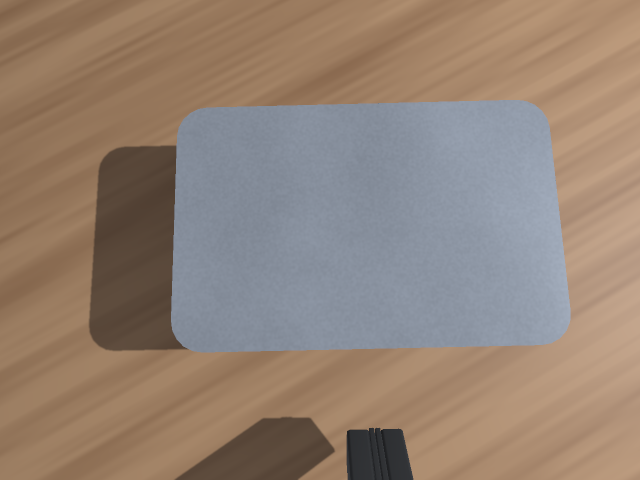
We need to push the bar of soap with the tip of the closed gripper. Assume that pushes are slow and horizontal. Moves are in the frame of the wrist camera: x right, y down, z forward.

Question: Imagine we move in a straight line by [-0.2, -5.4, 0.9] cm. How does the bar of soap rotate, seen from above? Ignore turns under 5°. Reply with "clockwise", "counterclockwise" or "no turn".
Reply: no turn
